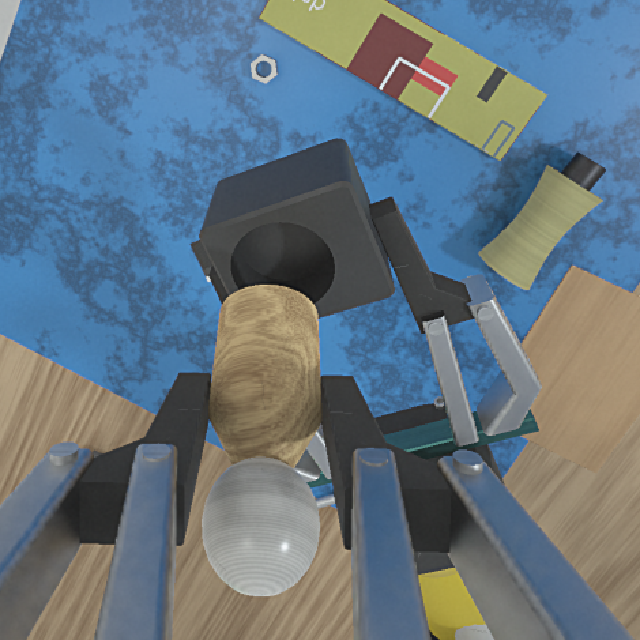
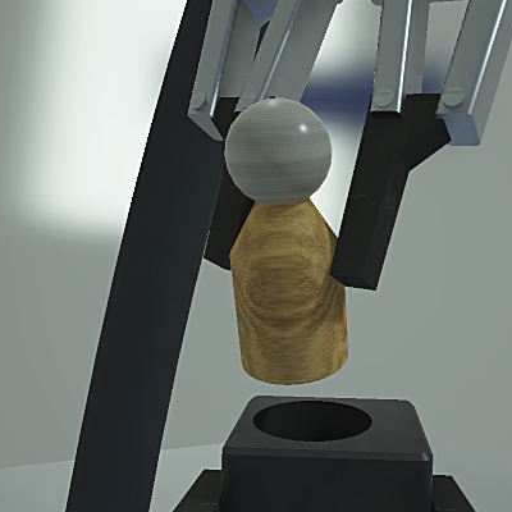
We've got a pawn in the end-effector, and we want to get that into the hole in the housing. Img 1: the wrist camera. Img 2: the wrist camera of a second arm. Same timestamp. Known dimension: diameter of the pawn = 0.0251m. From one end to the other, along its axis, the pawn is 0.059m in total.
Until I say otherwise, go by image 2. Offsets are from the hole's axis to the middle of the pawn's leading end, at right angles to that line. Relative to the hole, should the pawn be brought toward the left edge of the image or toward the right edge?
It should be brought toward the right edge.

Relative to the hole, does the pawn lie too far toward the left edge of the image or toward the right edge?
It lies too far toward the left edge.

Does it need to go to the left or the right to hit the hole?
right

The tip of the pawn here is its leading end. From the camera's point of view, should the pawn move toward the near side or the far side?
Toward the far side.

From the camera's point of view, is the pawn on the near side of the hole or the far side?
The near side.

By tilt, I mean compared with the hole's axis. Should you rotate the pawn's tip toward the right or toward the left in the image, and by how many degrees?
Toward the left, 5°

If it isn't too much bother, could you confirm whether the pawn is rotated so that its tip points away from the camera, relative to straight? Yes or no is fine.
Yes

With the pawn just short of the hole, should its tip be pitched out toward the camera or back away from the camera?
Out toward the camera
